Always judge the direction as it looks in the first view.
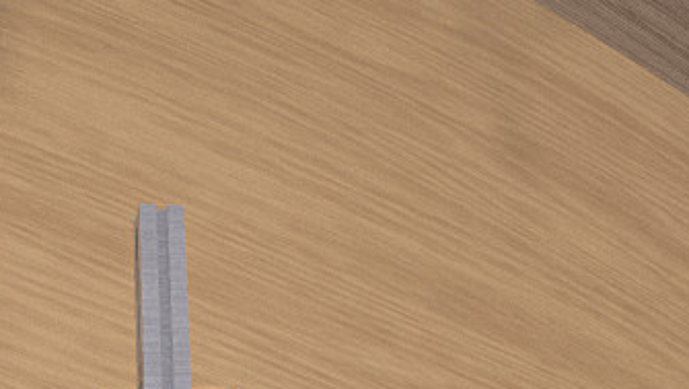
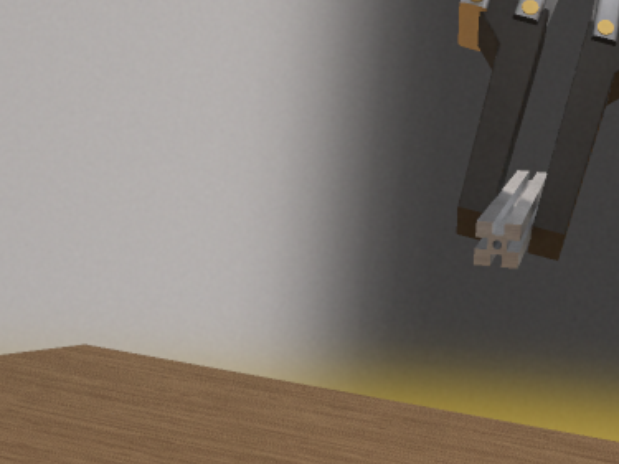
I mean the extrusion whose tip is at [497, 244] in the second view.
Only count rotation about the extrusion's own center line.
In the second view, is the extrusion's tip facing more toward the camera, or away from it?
Toward

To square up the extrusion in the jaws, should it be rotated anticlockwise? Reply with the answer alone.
Yes

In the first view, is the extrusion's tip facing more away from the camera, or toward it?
Away

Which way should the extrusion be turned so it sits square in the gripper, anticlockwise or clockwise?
Anticlockwise
